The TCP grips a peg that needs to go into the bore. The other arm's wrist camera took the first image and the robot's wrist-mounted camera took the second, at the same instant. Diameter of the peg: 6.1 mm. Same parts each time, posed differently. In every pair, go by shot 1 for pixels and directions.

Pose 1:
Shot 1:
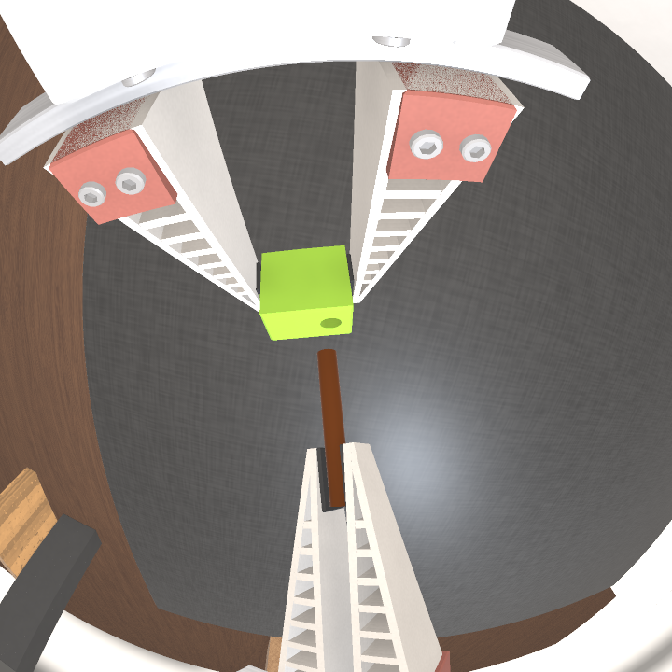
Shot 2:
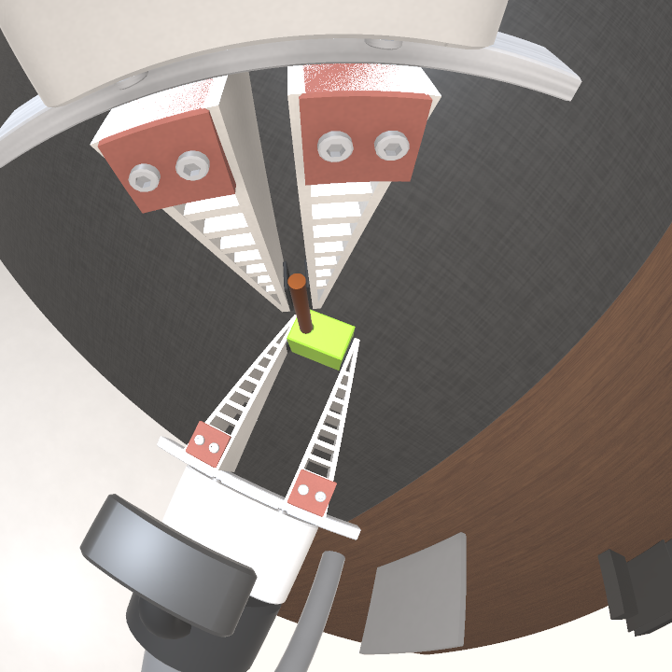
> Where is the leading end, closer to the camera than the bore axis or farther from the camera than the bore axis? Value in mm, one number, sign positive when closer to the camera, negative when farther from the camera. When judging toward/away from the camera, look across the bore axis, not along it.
+4.1
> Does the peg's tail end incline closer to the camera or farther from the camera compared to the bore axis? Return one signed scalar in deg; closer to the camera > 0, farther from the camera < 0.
0
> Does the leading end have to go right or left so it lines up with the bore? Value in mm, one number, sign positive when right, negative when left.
+2.2
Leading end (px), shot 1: [326, 352]
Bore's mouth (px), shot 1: [330, 323]

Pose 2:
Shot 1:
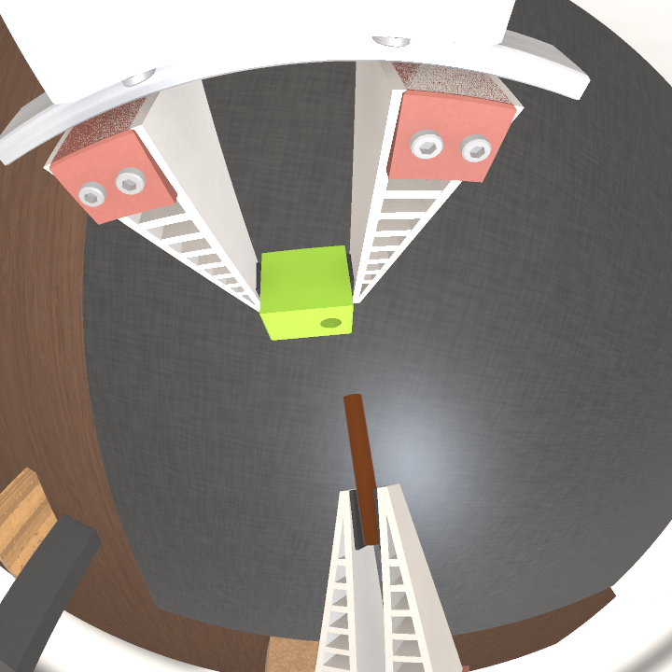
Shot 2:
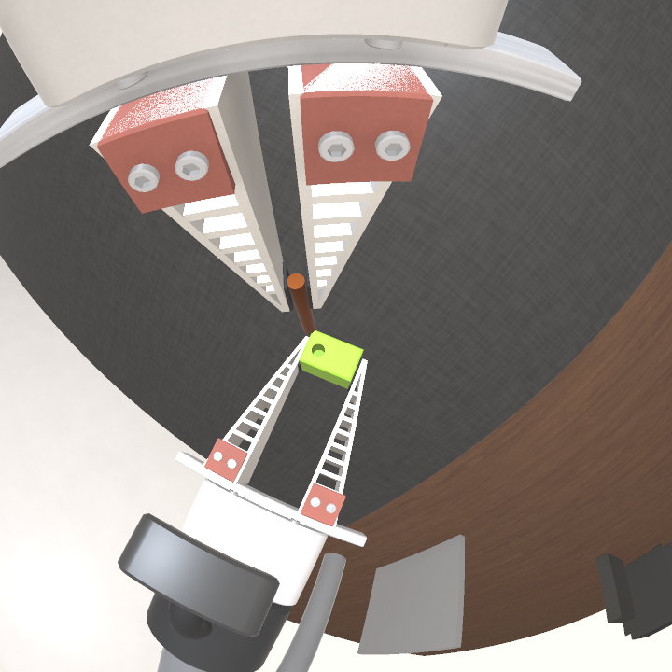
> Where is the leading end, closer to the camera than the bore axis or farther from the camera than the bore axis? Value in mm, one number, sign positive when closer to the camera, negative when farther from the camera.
-2.3
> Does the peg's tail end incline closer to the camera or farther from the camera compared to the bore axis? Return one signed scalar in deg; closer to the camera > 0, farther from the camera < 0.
+1
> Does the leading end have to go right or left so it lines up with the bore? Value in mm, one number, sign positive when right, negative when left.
-4.4
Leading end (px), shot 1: [352, 396]
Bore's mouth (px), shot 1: [330, 323]

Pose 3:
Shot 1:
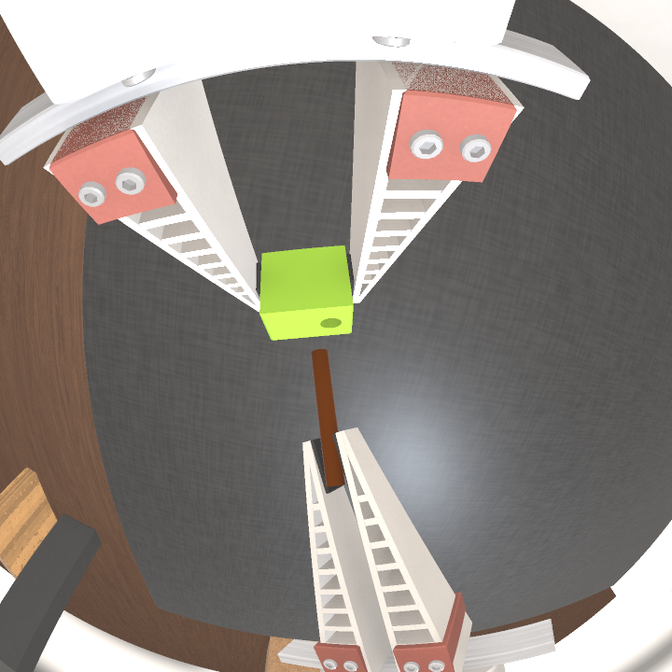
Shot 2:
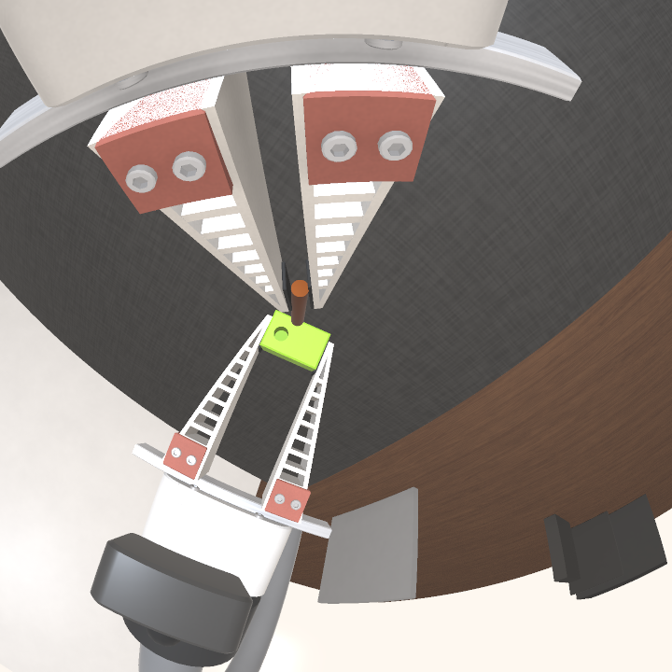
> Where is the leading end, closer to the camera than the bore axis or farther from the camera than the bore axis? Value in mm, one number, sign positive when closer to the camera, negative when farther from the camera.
-8.3
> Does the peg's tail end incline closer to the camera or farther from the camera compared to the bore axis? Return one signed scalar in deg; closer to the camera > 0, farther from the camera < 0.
-1
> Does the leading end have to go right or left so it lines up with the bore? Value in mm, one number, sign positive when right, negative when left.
+4.8
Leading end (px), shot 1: [319, 352]
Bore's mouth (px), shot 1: [330, 323]

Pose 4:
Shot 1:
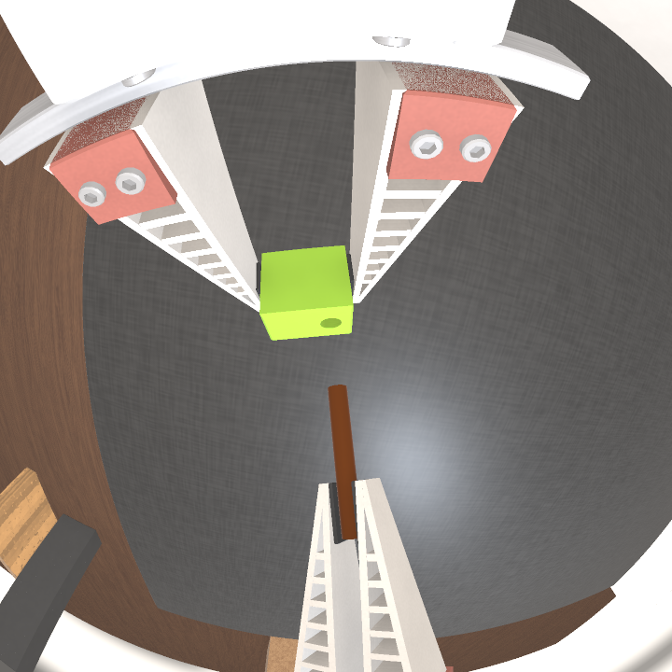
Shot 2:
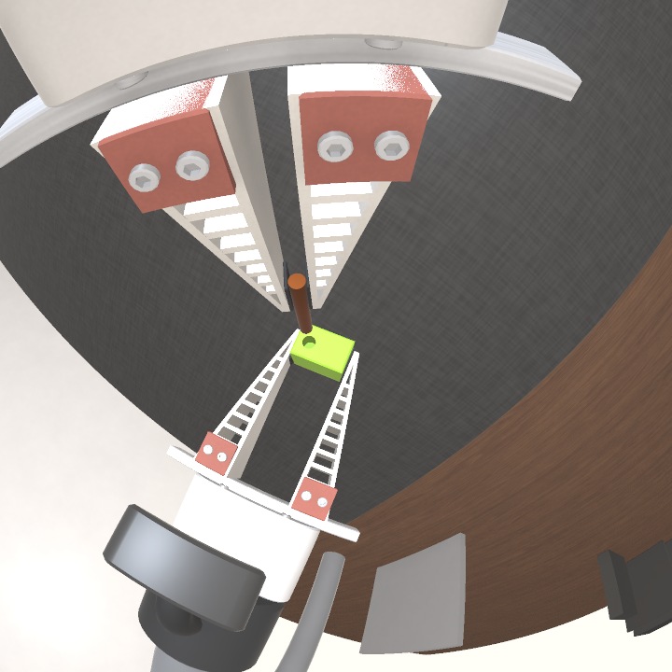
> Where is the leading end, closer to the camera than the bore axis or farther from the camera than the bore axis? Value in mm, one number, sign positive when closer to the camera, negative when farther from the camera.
0.0
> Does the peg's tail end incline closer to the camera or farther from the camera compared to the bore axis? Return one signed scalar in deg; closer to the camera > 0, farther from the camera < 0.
0
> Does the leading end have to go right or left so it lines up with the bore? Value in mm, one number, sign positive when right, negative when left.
0.0
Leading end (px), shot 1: [337, 387]
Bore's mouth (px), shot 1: [330, 323]
